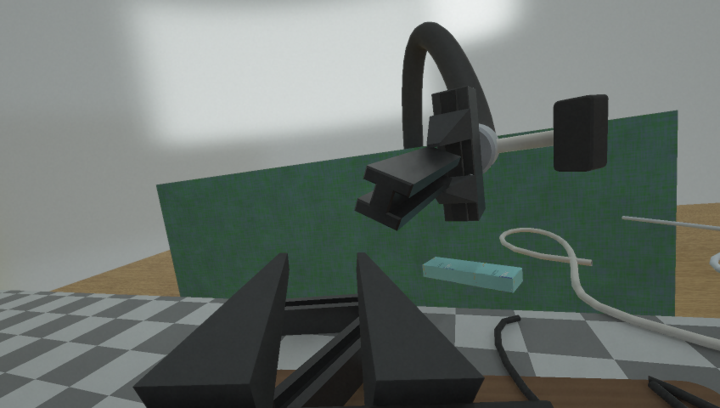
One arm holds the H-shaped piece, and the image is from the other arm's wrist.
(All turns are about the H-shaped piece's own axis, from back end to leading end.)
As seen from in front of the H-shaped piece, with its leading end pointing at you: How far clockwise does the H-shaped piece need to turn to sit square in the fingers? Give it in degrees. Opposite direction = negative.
-26.7
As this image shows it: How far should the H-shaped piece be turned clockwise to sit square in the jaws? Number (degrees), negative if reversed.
-26.7
